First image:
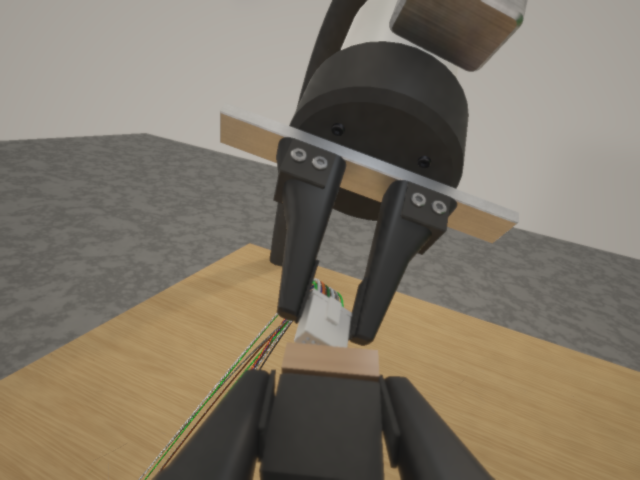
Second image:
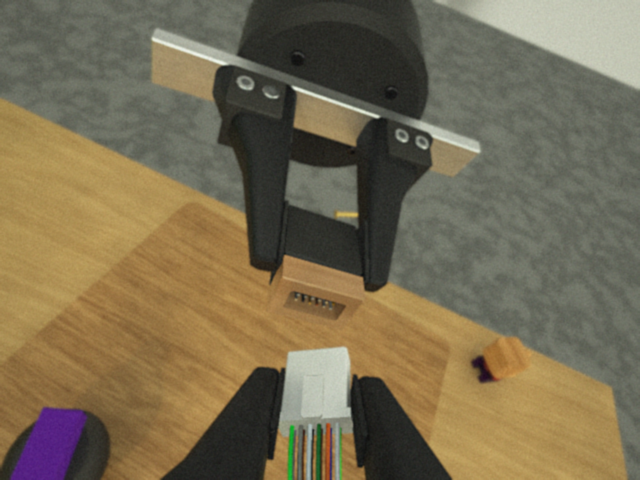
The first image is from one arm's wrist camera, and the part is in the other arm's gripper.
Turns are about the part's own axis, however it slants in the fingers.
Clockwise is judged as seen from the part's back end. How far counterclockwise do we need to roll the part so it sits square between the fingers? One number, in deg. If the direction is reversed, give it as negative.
-17
